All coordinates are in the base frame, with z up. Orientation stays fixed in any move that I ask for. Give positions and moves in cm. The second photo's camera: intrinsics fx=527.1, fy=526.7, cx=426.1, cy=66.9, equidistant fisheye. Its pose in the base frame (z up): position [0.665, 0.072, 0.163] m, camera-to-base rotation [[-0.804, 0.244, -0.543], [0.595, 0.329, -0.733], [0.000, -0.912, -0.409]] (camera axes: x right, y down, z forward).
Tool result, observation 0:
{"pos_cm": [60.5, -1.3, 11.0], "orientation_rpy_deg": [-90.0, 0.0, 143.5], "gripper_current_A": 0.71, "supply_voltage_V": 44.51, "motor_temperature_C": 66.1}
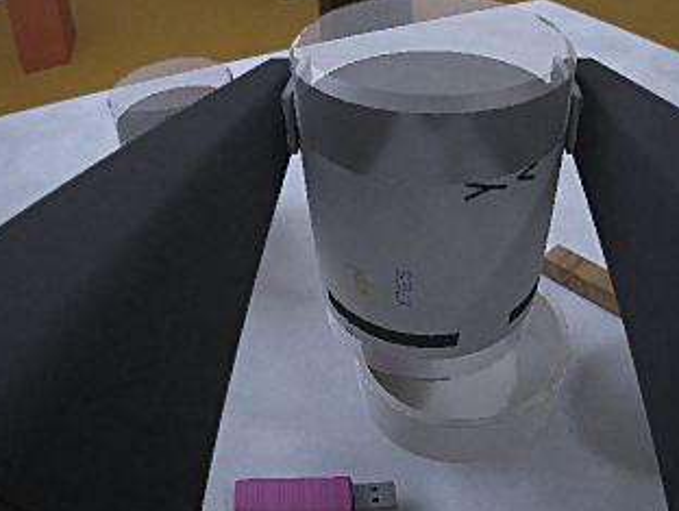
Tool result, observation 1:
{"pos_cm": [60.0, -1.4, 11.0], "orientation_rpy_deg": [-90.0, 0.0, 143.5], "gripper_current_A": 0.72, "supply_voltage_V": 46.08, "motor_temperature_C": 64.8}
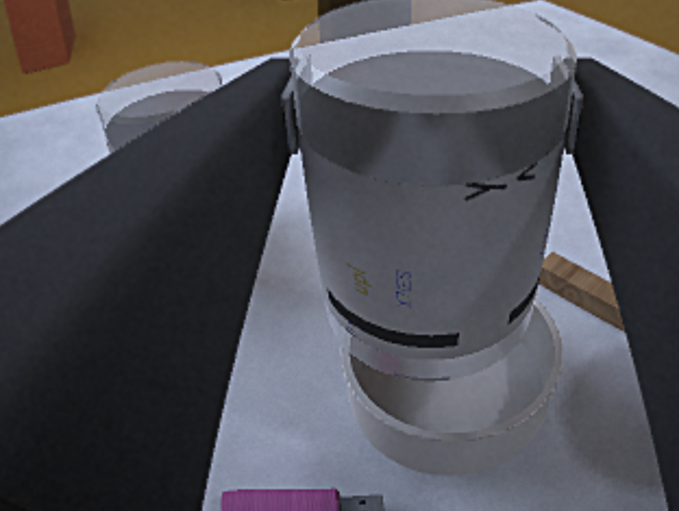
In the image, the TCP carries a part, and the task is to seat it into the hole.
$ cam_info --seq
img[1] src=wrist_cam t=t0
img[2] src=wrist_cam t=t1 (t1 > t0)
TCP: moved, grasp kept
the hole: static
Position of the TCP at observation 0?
[60.5, -1.3, 11.0]
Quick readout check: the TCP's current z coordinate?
11.0 cm
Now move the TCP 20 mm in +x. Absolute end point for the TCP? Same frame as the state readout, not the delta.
[62.0, -1.4, 11.0]
